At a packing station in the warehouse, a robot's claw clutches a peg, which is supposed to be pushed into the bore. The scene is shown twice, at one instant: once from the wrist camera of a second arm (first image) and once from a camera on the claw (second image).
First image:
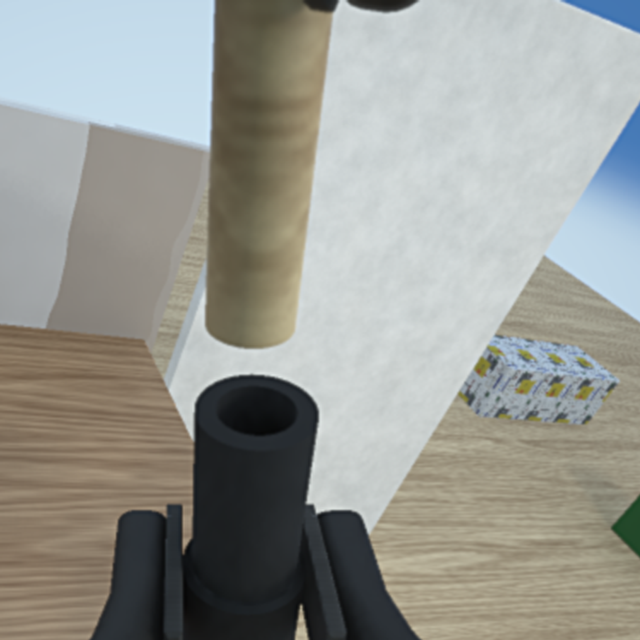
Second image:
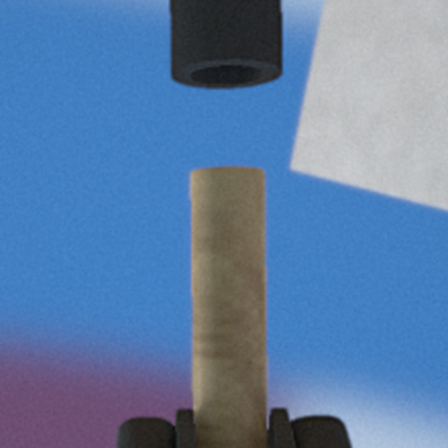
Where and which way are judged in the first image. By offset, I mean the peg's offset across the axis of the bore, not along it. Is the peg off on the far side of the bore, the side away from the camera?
No

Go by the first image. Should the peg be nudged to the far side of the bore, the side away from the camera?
Yes

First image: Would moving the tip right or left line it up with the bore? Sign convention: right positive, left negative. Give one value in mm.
1.6
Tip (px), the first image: (250, 324)
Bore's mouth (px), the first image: (256, 410)
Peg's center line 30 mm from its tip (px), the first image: (272, 25)
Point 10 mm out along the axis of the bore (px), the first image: (262, 343)
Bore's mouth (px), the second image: (226, 75)
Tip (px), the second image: (227, 172)
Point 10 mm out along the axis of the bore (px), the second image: (227, 146)
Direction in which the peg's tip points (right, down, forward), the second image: [-0.01, -1.00, 0.01]
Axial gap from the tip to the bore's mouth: 14.2 mm
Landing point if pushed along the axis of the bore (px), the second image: (226, 69)
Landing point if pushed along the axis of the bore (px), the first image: (243, 422)

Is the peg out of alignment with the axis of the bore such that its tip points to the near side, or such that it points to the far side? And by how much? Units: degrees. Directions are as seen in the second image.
0°

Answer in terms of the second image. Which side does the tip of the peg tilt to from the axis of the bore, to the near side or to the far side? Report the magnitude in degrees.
0°
